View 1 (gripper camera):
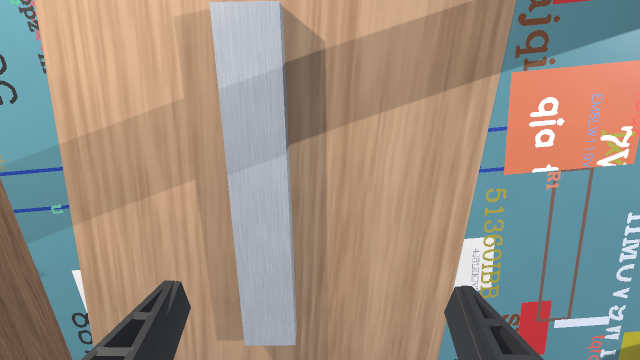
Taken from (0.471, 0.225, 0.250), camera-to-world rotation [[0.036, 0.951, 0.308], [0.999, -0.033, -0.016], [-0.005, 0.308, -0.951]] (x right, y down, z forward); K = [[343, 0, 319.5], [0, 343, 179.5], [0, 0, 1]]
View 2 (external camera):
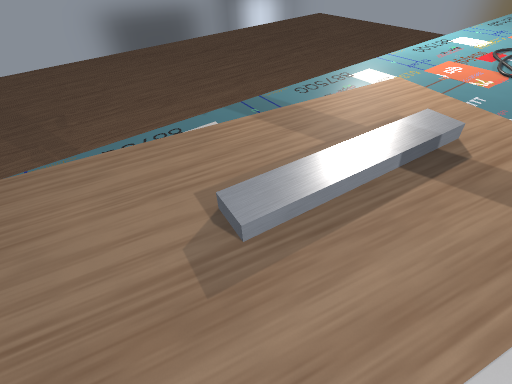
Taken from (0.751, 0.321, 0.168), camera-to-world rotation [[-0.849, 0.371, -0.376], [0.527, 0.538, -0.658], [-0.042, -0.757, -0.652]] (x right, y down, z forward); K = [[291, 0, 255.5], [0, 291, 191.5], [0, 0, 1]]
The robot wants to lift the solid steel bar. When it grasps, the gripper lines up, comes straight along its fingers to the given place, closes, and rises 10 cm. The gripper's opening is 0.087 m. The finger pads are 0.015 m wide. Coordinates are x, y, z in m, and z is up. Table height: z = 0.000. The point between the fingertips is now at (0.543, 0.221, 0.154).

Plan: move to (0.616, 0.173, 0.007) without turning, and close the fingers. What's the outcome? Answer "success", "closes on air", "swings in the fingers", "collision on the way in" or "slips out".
swings in the fingers

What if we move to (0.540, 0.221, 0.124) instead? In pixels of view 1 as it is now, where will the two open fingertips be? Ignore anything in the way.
(212, 244) and (424, 248)

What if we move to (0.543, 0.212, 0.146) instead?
(170, 281) and (415, 285)

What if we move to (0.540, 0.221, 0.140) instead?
(199, 264) and (436, 268)

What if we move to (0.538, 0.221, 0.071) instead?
(241, 194) and (397, 197)

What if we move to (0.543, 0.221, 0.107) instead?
(224, 231) and (413, 234)

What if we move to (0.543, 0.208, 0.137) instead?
(169, 267) and (398, 271)

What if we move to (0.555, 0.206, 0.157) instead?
(145, 333) and (405, 338)
